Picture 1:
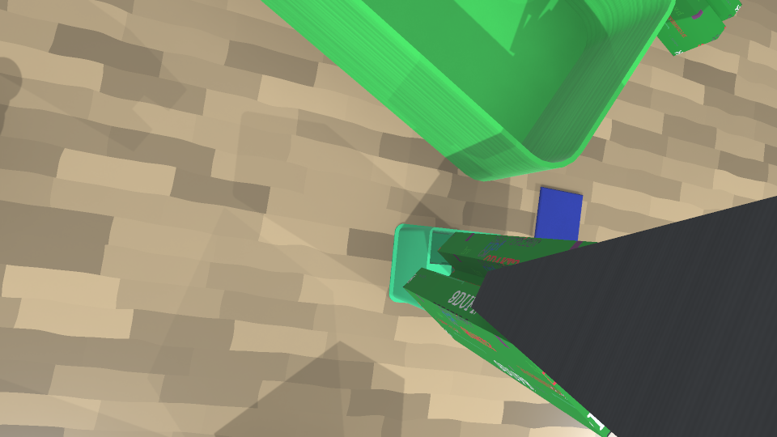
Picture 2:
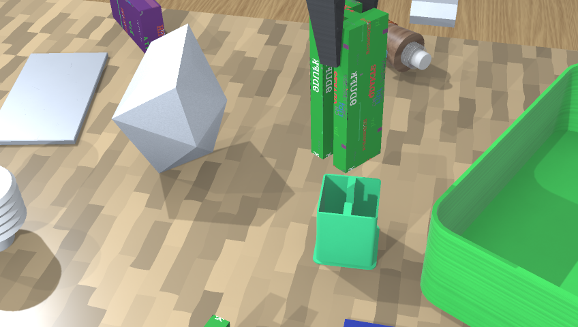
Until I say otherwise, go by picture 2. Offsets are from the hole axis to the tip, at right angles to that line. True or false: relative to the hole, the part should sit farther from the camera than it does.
False
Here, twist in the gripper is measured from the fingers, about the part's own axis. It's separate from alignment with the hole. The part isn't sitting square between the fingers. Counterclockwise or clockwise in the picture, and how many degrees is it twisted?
Clockwise, 18°
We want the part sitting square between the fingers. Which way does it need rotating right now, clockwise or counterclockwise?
It needs rotating counterclockwise, by 18°.
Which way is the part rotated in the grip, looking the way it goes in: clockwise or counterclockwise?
clockwise
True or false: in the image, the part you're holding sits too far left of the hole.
True
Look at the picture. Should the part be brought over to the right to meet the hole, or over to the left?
right
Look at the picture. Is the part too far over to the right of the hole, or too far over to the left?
left
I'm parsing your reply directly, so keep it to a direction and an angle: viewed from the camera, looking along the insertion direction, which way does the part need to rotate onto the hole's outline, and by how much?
counterclockwise 39°
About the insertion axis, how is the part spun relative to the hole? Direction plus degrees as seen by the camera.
CW 39°
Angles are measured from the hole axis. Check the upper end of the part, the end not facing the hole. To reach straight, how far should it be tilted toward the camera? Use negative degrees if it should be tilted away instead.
4°
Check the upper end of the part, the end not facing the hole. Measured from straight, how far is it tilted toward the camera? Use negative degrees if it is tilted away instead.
-4°
